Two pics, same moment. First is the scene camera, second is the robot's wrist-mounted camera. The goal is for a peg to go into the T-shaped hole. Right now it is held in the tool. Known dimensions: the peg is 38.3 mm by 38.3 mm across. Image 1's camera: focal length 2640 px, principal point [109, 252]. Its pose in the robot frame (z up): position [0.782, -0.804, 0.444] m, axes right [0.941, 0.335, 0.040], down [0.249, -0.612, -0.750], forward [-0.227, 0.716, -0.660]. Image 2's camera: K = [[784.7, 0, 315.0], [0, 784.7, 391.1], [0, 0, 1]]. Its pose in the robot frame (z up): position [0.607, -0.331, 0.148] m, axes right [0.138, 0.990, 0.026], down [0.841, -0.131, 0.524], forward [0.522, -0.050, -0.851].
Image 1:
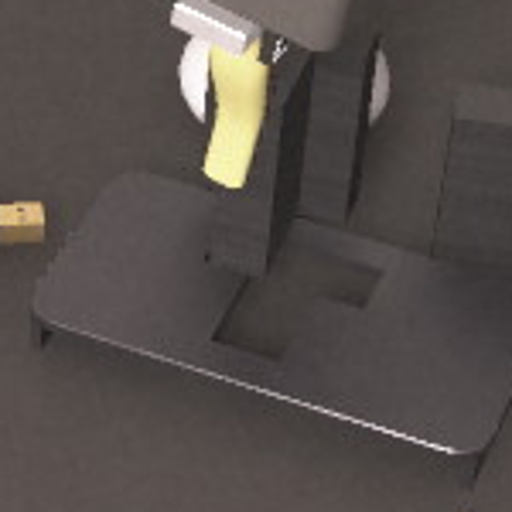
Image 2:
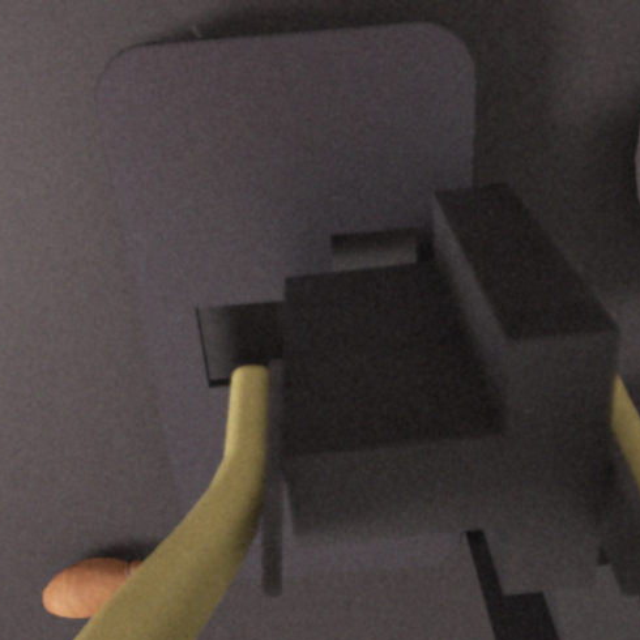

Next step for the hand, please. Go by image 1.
Turn the peg 2° clockwise, as seen from its back end. Shift the peg 5 mm to the right and 18 mm nearer to the camera. Then push it straight in.
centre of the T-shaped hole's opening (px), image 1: [275, 297]
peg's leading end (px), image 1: [261, 223]
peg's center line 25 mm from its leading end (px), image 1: [269, 144]
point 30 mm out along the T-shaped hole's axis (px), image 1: [286, 203]
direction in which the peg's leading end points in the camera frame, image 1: [-0.04, 0.75, 0.66]
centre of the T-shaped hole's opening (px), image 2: [310, 340]
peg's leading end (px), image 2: [396, 301]
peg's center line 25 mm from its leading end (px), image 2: [415, 372]
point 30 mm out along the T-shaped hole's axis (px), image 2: [313, 428]
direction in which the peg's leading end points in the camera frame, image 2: [-0.03, -0.52, 0.85]
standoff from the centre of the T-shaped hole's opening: 7 mm
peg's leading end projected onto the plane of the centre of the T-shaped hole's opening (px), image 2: [392, 284]
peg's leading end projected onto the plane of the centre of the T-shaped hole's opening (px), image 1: [259, 245]

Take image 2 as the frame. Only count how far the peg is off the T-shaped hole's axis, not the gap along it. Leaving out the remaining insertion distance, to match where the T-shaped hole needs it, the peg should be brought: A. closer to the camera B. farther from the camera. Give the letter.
B
